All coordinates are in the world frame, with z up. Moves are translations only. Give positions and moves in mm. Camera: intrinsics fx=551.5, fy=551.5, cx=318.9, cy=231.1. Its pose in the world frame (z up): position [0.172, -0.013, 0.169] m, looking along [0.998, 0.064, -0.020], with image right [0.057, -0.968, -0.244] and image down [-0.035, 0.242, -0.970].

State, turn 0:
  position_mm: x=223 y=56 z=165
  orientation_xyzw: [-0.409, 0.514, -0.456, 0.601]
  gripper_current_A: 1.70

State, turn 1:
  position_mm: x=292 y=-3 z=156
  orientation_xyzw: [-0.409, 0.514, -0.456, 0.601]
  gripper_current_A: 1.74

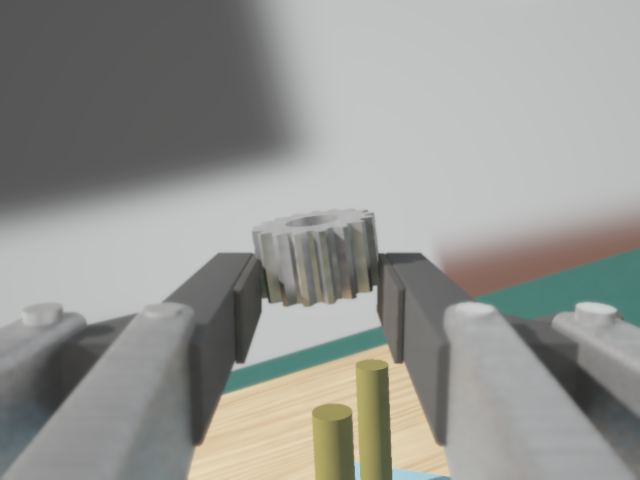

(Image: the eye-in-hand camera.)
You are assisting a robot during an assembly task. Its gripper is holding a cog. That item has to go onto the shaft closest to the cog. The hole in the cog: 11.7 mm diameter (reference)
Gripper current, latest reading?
1.74 A

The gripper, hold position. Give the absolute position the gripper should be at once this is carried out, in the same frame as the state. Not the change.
x=292 y=-3 z=156

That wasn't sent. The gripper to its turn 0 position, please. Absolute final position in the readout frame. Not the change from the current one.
x=223 y=56 z=165

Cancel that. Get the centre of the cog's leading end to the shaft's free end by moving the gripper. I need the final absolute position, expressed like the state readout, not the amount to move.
x=300 y=3 z=126
